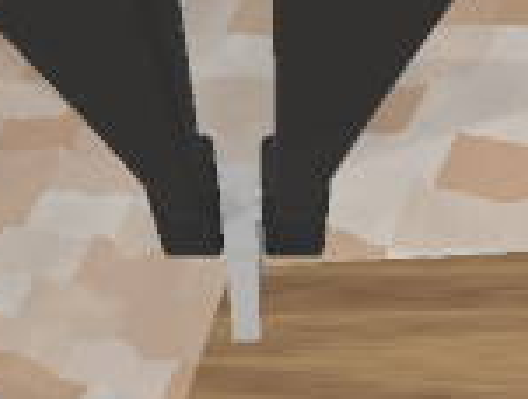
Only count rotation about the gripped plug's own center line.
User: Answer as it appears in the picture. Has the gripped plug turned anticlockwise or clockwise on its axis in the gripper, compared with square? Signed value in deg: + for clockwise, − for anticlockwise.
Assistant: -5.3

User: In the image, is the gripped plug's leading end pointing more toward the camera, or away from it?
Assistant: away
